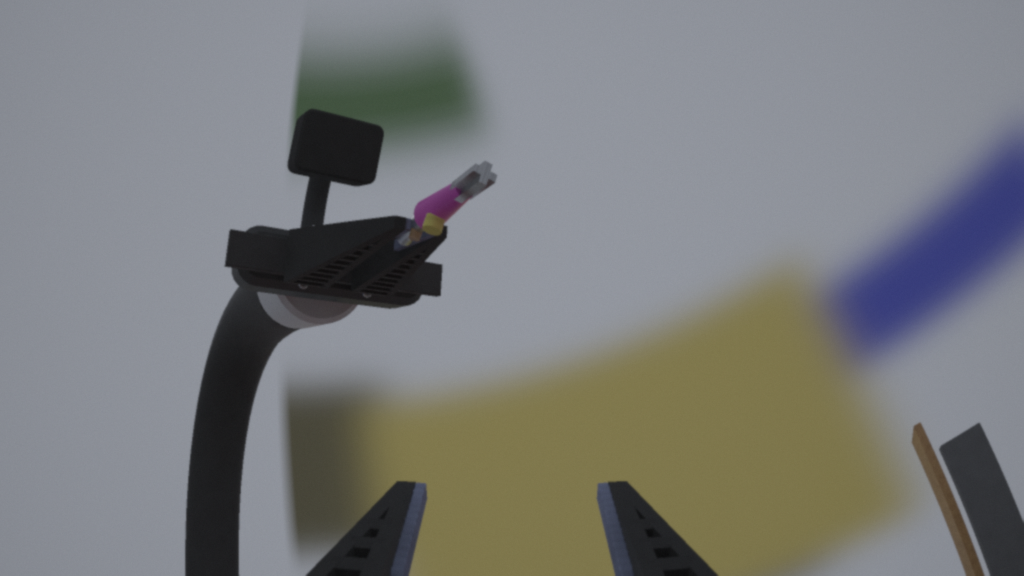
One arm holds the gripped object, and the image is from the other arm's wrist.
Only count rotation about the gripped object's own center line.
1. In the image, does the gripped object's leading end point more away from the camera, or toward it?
toward
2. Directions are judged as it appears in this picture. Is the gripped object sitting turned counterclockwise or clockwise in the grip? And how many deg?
16° clockwise
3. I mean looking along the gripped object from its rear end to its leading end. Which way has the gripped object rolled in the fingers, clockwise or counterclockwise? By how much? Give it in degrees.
16° counterclockwise
